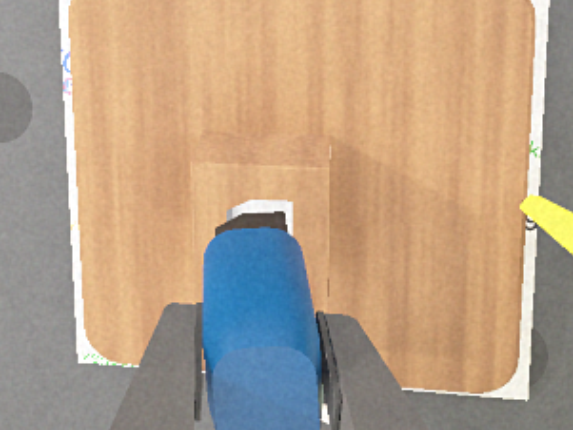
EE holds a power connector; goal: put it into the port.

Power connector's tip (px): (252, 254)
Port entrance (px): (259, 240)
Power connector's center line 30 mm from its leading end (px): (264, 386)
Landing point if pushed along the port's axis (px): (259, 216)
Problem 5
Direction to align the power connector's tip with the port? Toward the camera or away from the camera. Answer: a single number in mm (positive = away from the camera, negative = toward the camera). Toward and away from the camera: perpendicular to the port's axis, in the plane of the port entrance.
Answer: 4.1
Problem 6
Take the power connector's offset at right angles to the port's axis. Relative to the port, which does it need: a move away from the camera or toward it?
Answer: away
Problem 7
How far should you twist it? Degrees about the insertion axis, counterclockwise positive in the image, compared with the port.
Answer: -3
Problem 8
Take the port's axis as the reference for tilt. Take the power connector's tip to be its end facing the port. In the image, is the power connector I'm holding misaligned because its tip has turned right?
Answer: No
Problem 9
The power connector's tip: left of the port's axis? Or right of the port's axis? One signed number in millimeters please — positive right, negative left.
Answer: -0.7
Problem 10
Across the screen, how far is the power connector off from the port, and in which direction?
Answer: 0.7 mm to the left
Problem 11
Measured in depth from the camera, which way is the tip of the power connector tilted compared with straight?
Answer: Toward the camera
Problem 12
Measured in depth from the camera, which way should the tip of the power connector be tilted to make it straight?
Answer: Away from the camera
